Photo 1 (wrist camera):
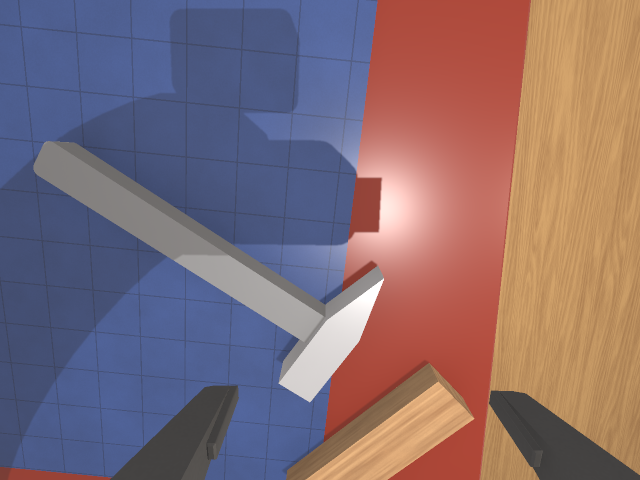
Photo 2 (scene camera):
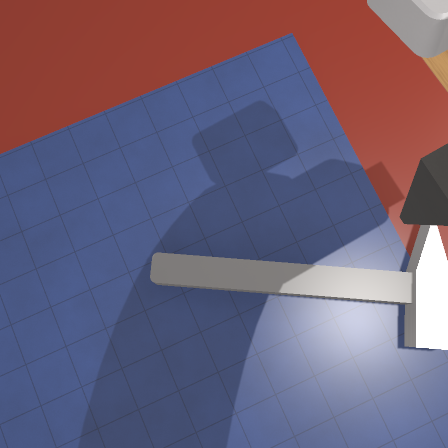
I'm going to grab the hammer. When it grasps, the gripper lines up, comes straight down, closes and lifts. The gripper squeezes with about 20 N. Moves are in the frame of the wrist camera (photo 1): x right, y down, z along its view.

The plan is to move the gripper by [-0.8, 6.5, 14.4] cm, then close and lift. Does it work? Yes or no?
No
